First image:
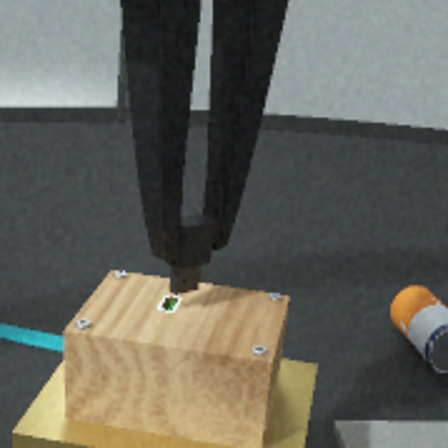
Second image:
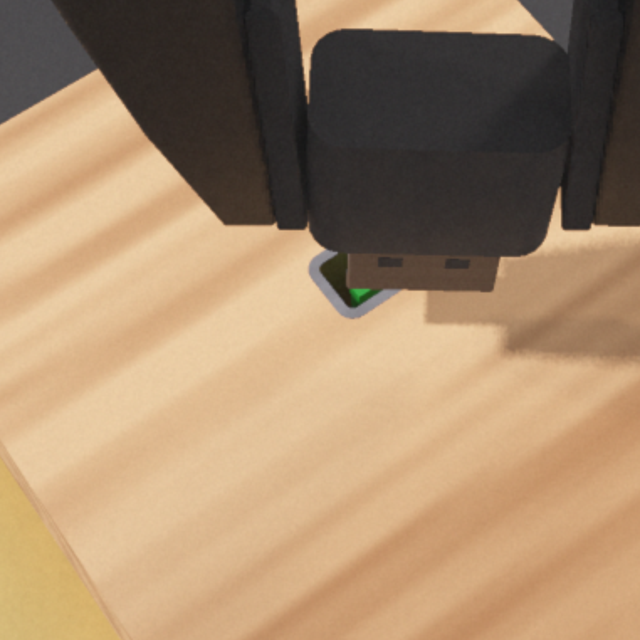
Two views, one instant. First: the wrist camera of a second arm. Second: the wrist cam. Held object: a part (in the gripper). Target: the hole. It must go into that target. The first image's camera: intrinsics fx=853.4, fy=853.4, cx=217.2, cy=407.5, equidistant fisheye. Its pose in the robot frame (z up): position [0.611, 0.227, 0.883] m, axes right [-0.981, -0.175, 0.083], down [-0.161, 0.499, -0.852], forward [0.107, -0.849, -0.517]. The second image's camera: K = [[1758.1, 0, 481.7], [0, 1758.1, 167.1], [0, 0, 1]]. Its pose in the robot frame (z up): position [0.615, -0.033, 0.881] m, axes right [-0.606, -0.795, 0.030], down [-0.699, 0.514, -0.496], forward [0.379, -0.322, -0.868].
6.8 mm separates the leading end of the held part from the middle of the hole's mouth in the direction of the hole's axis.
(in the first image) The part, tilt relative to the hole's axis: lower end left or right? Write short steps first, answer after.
Lower end at (183, 290)
20 mm back along its center line: (190, 242)
If it were straight, that would be at (187, 242)
The difference has a component of 3.4 px right
At about 2.65 px/mm, that's 3.4 / 2.65 = 1.3 mm
Its back end leans asin(1.3 / 20) = 4° that way, so its lower end points left
Answer: left
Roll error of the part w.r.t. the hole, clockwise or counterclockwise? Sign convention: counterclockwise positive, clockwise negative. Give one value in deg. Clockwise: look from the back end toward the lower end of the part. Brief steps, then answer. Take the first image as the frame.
Across its lower end, its midline runs from (171, 293) to (194, 288)
Matched to the hole, that would run from (180, 296) to (186, 285)
So it's rolled about 37° clockwise
Answer: -37
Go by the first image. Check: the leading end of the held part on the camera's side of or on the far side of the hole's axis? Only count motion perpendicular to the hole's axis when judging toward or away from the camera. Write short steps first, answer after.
The first image: lower end at (183, 290), hole at (169, 303)
The second image: lower end at (420, 266), hole at (393, 250)
Let g be the gap along the axis, d the offset away from the first image's camera, and s the offset to the right in the first image
s ≈ 5.1 mm
In the first image it looks 5.4 mm out along the axis: 0.91 g + 0.41 d = 5.4
In the second image it looks 2.2 mm across the axis (right is positive): 0.7 d + 0.71 s = 2.2
Solving: g = 6.8 mm, d = -2.0 mm
Answer: camera's side
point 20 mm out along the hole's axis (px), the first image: (172, 256)
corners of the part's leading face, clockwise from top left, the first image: (168, 291), (191, 285), (198, 290), (175, 295)
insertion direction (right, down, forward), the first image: [-0.08, 0.85, 0.52]
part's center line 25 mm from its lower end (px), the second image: (437, 119)
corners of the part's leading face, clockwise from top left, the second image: (348, 239), (493, 243), (493, 293), (346, 290)
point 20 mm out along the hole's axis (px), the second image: (389, 132)
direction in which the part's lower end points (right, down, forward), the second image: [-0.08, 0.46, 0.88]
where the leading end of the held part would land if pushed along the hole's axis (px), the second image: (420, 302)
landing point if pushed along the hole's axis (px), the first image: (182, 306)
